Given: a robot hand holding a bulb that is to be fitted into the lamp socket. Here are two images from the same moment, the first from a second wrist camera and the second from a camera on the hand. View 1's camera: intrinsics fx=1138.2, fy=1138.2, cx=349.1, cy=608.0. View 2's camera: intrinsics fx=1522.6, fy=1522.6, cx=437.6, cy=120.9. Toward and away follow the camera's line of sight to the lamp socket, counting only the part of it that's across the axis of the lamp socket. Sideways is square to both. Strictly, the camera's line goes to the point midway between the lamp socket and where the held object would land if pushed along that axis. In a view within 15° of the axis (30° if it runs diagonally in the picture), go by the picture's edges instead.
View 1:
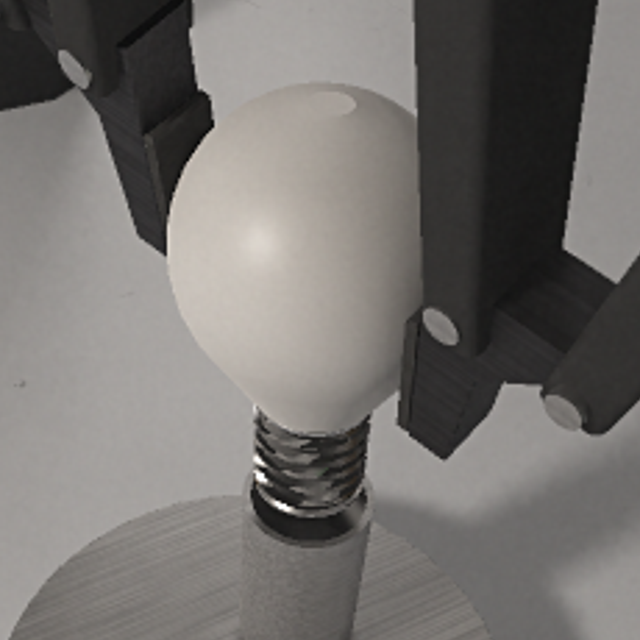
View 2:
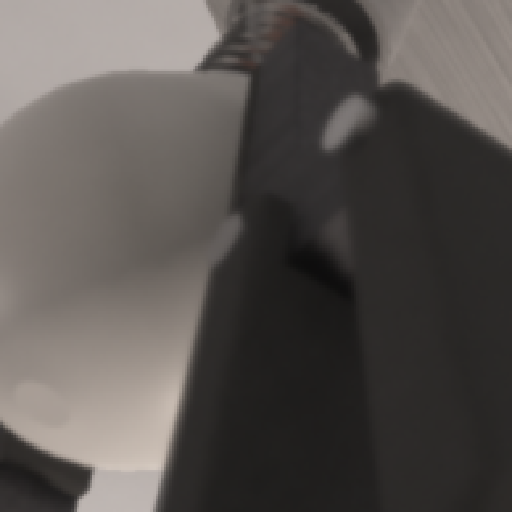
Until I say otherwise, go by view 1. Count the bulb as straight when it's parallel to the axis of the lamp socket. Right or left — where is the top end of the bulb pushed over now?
It is pushed over to the left.
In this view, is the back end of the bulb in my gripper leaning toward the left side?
Yes
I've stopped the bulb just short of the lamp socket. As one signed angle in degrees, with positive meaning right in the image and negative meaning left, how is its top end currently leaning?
-1.6°
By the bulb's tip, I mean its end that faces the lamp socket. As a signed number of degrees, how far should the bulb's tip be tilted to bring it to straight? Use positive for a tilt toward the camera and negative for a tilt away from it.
-5.2°
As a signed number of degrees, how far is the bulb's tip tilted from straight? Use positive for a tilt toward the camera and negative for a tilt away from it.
+5.2°
